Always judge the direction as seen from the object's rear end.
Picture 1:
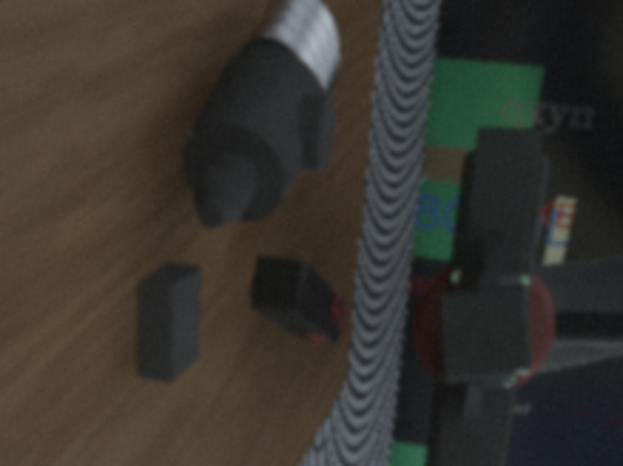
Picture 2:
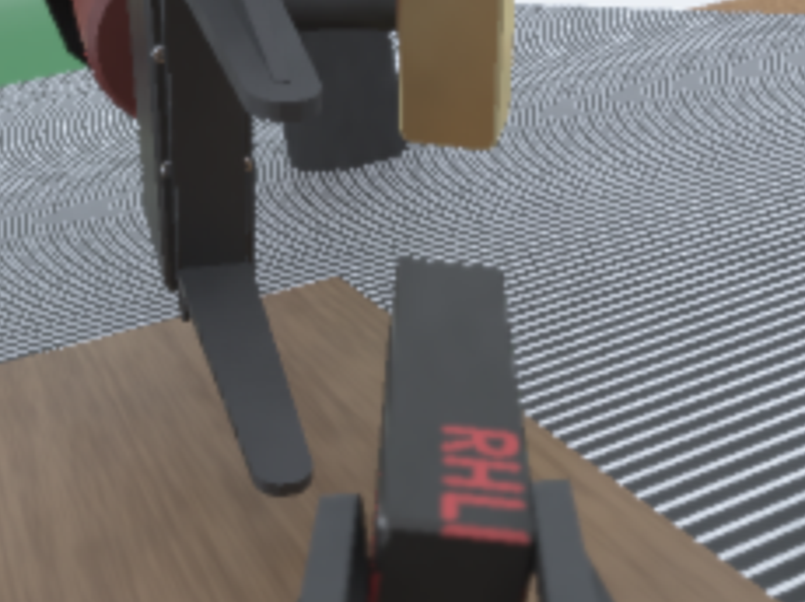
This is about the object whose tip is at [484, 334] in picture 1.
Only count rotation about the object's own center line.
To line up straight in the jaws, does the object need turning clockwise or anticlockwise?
anticlockwise
